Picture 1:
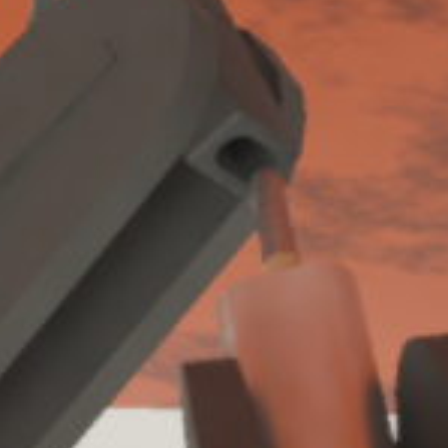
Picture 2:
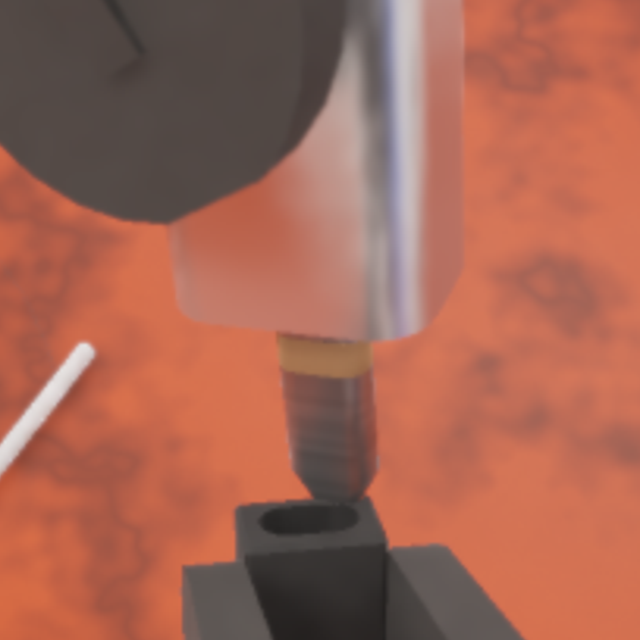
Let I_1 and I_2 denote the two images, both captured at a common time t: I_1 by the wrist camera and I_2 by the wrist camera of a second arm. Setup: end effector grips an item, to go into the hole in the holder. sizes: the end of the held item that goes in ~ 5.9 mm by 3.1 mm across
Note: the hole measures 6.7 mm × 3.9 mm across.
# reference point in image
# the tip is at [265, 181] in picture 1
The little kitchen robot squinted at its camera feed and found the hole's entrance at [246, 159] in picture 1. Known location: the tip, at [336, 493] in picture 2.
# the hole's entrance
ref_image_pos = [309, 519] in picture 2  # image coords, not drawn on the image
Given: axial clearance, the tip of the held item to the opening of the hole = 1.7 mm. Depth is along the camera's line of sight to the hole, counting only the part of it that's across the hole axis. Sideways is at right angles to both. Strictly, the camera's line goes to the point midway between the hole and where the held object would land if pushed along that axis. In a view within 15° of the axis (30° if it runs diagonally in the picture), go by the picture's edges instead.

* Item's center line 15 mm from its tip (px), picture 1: [292, 318]
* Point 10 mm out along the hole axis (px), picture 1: [285, 241]
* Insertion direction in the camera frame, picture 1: [-0.28, -0.76, 0.59]
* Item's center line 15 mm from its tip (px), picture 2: [320, 296]
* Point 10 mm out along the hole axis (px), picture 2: [308, 380]
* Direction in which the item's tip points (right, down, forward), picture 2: [0.18, 0.73, 0.66]
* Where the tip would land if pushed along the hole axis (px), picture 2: [336, 516]
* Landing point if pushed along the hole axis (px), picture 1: [259, 167]
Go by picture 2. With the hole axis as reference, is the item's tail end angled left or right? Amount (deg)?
4 deg left
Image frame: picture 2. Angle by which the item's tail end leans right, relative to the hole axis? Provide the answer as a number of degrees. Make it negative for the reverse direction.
-4
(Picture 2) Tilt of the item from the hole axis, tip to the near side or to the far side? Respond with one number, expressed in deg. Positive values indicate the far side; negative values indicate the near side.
11
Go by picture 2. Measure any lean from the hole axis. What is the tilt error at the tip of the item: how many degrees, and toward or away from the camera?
11° away from the camera
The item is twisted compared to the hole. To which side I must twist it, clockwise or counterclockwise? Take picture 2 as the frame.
Counterclockwise
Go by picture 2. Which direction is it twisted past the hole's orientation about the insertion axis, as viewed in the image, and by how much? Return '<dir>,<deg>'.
clockwise,30
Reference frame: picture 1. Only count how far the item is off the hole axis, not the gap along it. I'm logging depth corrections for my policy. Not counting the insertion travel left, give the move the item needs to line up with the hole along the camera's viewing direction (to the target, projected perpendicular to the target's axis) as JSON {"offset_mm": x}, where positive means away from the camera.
{"offset_mm": -1.7}
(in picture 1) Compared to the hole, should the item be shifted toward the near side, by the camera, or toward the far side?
Toward the near side, 1.7 mm.
